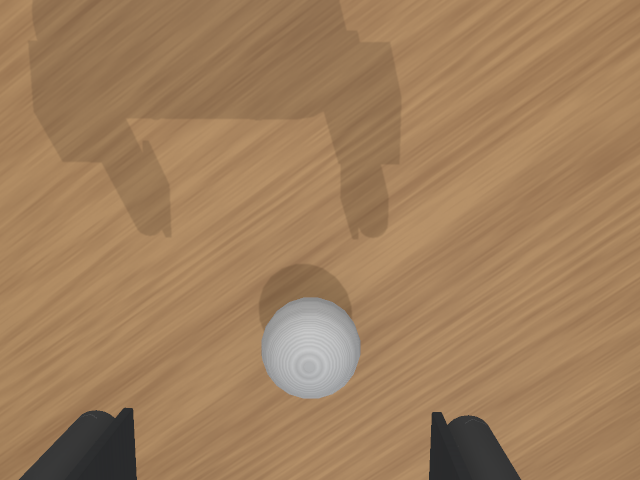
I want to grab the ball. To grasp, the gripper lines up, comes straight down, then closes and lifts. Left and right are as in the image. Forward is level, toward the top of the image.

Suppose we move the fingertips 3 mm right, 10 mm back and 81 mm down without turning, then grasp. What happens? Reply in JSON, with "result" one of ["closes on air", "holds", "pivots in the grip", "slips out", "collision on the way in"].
{"result": "holds"}

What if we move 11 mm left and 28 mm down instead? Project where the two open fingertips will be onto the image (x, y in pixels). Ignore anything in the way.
(134, 393) and (372, 396)

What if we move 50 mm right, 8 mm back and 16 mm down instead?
(344, 443) and (604, 446)

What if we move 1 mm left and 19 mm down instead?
(158, 408) and (412, 411)

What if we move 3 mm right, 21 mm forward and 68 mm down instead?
(209, 288) and (401, 290)
